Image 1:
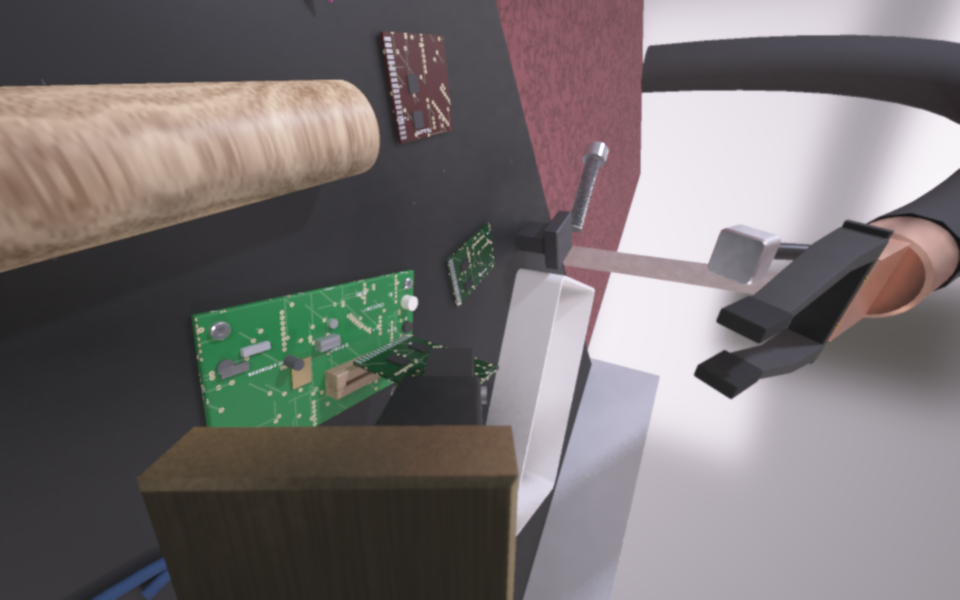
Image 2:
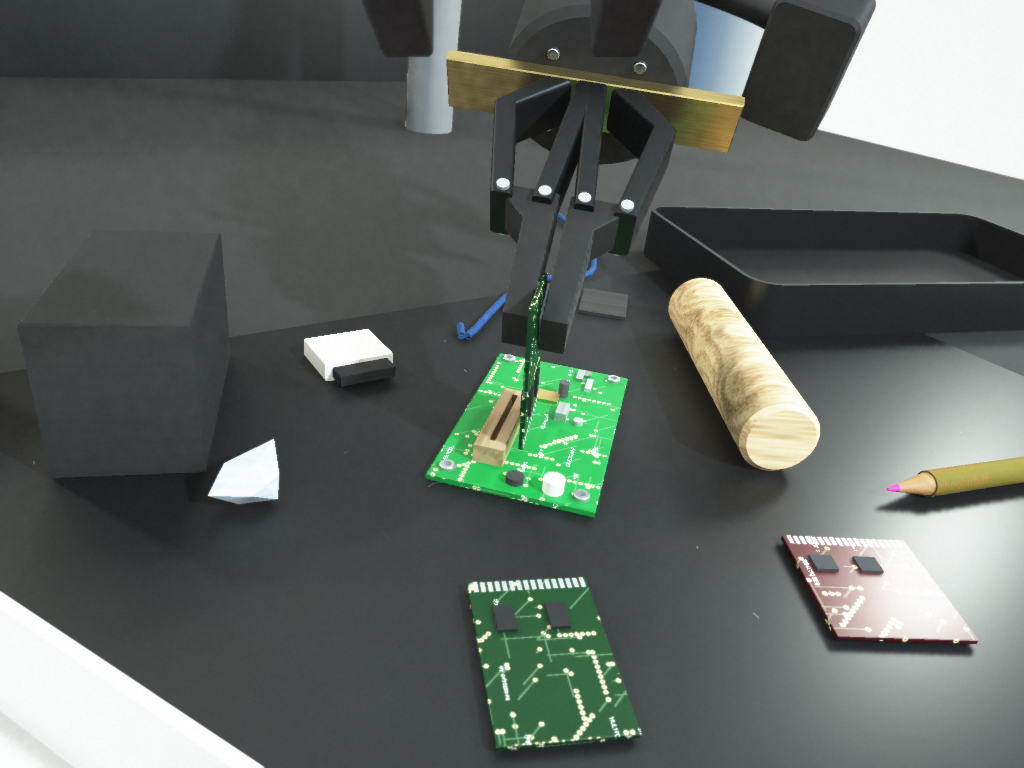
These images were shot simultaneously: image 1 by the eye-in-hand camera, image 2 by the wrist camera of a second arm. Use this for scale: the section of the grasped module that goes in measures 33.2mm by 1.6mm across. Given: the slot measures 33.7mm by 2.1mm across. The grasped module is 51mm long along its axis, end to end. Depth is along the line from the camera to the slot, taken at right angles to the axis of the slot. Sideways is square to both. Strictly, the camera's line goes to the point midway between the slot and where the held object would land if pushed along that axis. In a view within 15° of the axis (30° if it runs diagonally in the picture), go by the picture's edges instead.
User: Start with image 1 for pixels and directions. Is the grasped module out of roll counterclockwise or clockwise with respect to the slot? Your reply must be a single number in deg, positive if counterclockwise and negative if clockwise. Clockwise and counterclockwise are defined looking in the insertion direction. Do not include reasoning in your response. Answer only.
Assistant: 4
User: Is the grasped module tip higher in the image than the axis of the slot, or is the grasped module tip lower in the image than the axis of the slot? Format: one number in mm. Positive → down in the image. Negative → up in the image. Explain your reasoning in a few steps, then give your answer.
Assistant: Tip at (381, 347), slot at (376, 369)
Gap along the axis ≈ 0.3 mm
Pushed straight in, it lands at (381, 347)
Its miss has a component of 22.2 px up in the image
Scale that way ≈ 2.31 px/mm
Offset = 22.2 / 2.31 = 9.6 mm
=> -9.6
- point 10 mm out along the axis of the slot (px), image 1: (393, 375)
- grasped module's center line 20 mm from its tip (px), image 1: (417, 361)
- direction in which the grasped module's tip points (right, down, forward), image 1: [-0.87, -0.23, 0.44]
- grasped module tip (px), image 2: (527, 425)
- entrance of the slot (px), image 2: (504, 416)
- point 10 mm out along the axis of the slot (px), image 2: (507, 391)
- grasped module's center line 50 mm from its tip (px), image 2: (538, 291)
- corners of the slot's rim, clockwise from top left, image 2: (512, 394), (517, 395), (495, 440), (489, 439)
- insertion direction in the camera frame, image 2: [-0.10, 0.88, 0.47]
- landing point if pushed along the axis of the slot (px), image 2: (527, 426)
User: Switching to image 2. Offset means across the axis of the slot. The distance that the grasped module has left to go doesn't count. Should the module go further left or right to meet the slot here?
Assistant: left
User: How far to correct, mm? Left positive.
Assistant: 8.7 mm
